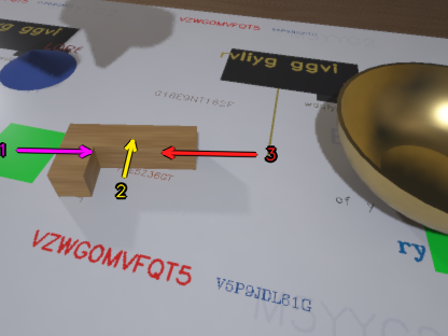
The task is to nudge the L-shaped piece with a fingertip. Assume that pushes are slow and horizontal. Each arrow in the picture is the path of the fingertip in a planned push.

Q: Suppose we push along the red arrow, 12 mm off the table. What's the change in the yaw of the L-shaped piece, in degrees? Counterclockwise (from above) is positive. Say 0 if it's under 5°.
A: 0
